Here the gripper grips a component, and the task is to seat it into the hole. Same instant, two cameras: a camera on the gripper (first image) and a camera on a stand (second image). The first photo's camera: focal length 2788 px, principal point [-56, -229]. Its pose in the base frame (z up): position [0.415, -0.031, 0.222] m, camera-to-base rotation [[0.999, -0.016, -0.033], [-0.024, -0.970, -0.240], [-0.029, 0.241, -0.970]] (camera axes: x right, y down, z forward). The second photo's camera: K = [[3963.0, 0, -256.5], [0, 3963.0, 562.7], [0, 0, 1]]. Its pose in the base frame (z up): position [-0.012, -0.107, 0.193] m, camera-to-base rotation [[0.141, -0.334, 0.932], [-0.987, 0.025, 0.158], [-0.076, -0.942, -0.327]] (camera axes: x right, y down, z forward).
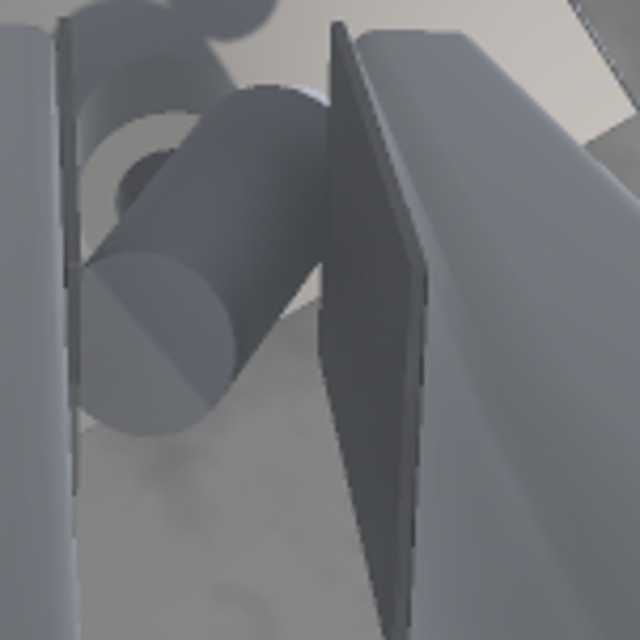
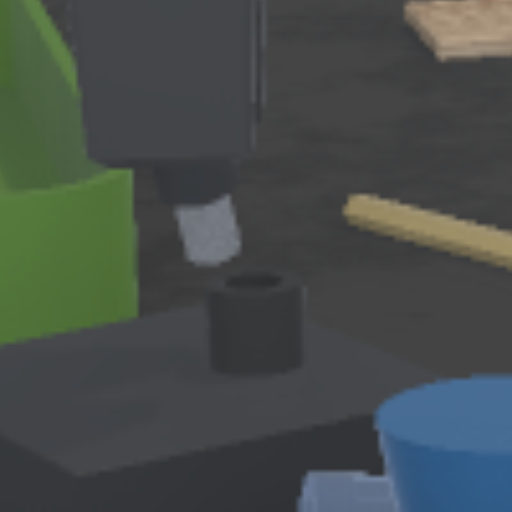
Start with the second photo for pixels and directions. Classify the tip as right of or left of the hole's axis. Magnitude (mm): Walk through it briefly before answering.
Tip at [214, 251], hole at [253, 281]
Gap along the axis ≈ 1.9 mm
Pushed straight in, it lands at [214, 266]
Its miss has a component of 38.3 px left
Scale that way ≈ 8.88 px/mm
Offset = 38.3 / 8.88 = 4.3 mm
So: left, 4.3 mm
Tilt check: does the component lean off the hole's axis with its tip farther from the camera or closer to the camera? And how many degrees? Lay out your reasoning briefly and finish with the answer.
If it were straight, the component would be seen about 75° from end-on
It's seen about 61° from end-on
Its tail end leans 75 - 61 = 14° closer to the camera, so its tip points farther from the camera
So: farther, 14°
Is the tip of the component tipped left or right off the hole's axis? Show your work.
Tip at [214, 251]
10 mm back along its center line: [196, 175]
If it were straight, that would be at [210, 165]
The difference has a component of 14.7 px left
At about 8.9 px/mm, that's 14.7 / 8.9 = 1.7 mm
Its tail end leans asin(1.7 / 10) = 10° that way, so its tip points right
So: right
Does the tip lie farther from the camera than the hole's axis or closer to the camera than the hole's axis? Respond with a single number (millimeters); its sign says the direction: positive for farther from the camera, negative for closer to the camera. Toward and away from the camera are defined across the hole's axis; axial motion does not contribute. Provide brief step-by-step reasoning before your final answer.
The second photo: tip at [214, 251], hole at [253, 281]
The first photo: tip at [297, 139], hole at [173, 203]
Let g be the gap along the axis, d the offset away from the second photo's camera, and s the offset to the right in the second photo
s ≈ -4.3 mm
In the second photo it looks 3.7 mm out along the axis: 0.96 g + 0.27 d = 3.7
In the first photo it looks 7.4 mm across the axis (right is positive): 1.0 d - 0.08 s = 7.4
Solving: g = 1.9 mm, d = 7.1 mm
So: +7.1
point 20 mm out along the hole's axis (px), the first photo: [193, 359]
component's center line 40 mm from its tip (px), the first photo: [147, 336]
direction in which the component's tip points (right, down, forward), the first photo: [0.28, -0.08, 0.96]
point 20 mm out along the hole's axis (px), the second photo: [247, 107]
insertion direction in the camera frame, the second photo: [0.08, 0.94, 0.33]
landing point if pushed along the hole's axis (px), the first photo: [294, 127]
